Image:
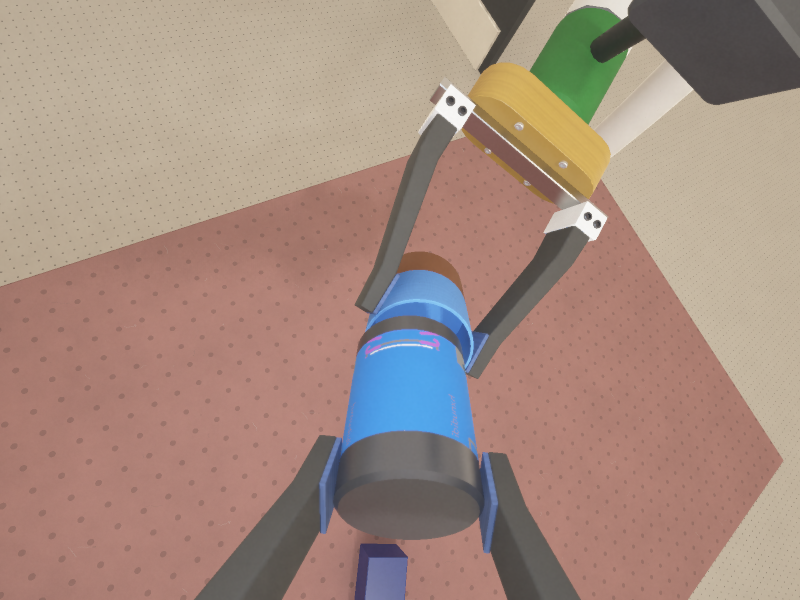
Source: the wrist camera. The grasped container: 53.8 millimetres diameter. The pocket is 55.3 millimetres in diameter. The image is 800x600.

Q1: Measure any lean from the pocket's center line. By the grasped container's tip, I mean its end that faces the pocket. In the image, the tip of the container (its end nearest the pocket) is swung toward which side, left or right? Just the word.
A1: left

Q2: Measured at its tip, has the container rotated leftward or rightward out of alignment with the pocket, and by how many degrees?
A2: Leftward, 2°

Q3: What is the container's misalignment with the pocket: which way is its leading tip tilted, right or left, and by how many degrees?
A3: Left, 2 degrees

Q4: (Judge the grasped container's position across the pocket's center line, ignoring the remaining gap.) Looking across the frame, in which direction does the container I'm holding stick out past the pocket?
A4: To the left.

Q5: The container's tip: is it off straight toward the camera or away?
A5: Toward, by 10°.

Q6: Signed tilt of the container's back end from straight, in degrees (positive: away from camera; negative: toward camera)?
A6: +10°
